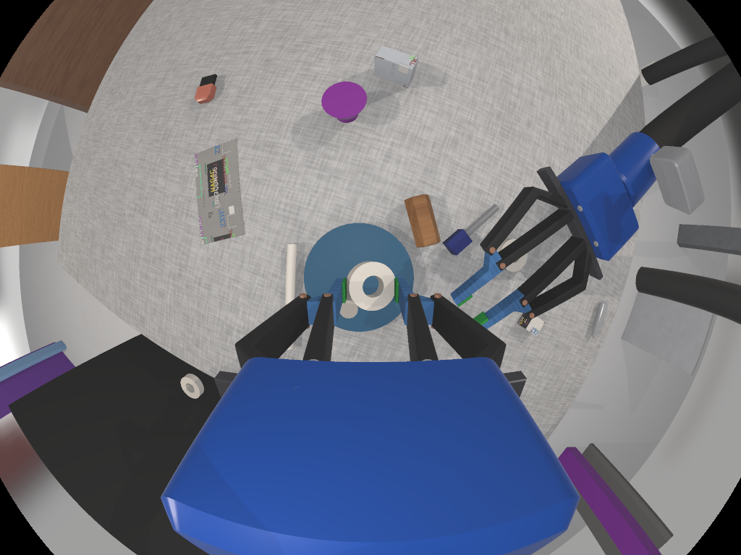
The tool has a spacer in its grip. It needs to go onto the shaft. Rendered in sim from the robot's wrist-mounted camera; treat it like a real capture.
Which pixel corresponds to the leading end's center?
(368, 284)
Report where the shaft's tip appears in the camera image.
(348, 309)
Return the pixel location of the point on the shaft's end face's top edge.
(348, 300)
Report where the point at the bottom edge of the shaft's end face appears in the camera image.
(348, 318)
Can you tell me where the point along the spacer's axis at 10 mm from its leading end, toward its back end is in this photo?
(372, 286)
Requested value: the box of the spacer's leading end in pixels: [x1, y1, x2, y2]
[345, 261, 390, 307]
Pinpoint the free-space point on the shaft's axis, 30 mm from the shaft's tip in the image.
(344, 320)
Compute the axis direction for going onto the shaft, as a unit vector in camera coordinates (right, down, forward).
[0.01, -0.15, 0.99]
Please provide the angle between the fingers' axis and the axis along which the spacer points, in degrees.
20°
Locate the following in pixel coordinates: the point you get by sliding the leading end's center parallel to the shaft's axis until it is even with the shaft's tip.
(368, 282)
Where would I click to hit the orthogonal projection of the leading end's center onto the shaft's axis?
(347, 312)
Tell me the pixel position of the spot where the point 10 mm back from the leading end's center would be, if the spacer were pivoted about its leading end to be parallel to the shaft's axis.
(368, 286)
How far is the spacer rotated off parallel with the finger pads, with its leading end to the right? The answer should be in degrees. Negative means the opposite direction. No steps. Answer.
-17
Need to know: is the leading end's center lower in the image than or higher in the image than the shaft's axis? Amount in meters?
higher, 0.0235 m
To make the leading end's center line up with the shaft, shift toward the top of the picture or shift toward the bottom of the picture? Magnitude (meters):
down, 0.0235 m
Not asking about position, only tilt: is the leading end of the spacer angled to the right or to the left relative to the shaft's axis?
left
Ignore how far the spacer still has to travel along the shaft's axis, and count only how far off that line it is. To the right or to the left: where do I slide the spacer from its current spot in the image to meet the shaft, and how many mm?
To the left, 17.4 mm
